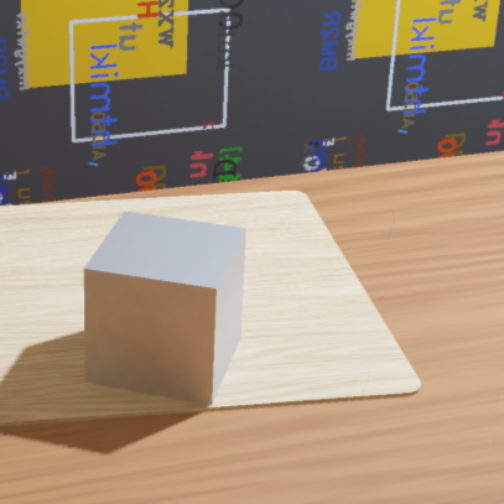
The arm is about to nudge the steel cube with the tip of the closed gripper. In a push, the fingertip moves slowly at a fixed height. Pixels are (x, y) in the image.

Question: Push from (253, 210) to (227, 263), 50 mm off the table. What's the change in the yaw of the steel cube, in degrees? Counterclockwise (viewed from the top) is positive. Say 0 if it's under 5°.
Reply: -25
